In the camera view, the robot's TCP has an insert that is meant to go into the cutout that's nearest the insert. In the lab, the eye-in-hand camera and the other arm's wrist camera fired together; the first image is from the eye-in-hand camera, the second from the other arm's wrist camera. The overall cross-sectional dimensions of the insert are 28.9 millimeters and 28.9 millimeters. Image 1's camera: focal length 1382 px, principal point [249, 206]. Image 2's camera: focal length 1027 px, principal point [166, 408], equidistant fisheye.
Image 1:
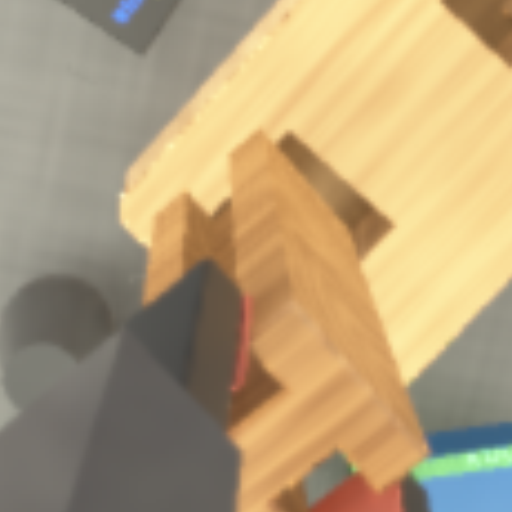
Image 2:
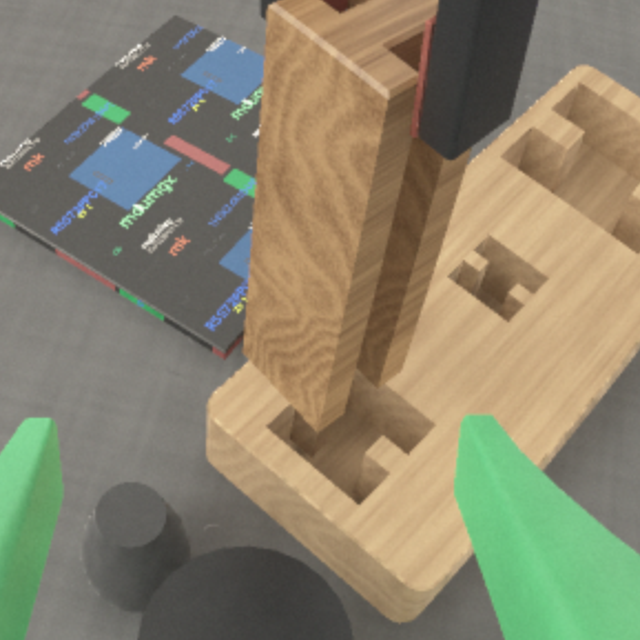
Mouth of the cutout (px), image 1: [293, 231]
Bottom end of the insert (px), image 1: [251, 222]
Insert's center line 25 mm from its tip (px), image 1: [255, 256]
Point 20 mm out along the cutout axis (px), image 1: [299, 257]
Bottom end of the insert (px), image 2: [322, 363]
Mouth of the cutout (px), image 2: [352, 425]
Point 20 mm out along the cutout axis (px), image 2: [363, 387]
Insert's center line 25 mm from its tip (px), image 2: [333, 307]
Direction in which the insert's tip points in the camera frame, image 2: [0.02, 0.49, 0.87]
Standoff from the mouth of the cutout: 18.6 mm
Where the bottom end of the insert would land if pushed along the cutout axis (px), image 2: [314, 400]
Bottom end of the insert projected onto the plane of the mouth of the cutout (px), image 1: [248, 199]
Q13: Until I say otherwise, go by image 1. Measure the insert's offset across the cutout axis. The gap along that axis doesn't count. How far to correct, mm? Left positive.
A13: -8.6 mm
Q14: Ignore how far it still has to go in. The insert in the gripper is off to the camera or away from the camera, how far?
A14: To the camera, 9.0 mm.
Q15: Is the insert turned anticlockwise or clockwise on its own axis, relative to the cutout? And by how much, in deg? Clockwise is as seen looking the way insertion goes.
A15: 8° clockwise
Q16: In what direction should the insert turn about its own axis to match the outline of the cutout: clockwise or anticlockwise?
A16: Anticlockwise
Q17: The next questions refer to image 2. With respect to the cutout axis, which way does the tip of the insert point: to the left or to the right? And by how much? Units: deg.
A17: 0°
